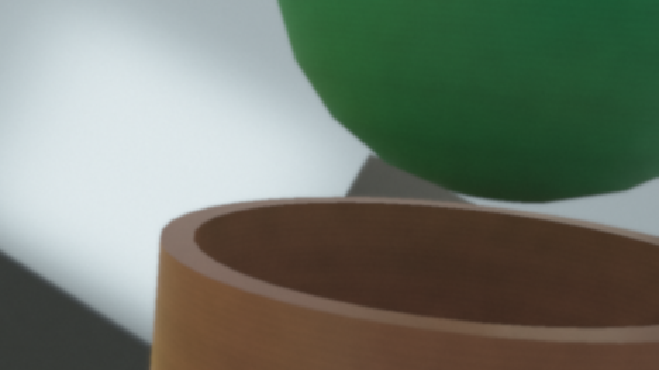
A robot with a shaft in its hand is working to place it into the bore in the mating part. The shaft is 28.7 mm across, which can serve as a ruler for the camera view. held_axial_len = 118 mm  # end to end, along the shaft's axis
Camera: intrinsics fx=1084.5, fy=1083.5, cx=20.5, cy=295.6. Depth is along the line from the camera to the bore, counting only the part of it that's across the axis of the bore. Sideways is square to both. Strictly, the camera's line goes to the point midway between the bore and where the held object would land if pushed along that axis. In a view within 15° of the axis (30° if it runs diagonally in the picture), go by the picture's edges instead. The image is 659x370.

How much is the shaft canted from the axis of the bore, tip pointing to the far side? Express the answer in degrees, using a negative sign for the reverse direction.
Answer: -1
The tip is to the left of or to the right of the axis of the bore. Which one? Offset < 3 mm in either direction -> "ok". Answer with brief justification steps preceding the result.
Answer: Tip at (498, 194), bore at (445, 251)
Gap along the axis ≈ 3.5 mm
Pushed straight in, it lands at (489, 252)
Its miss has a component of 44.0 px right
Scale that way ≈ 18.52 px/mm
Offset = 44.0 / 18.52 = 2.4 mm
Answer: ok
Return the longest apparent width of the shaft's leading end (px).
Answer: 107
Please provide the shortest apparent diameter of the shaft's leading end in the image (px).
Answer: 14
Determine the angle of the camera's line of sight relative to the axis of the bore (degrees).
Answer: 78
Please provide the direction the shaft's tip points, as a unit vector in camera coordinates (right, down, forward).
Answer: [-0.06, 0.96, 0.27]
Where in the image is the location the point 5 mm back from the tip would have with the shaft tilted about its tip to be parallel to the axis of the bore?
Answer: (511, 106)
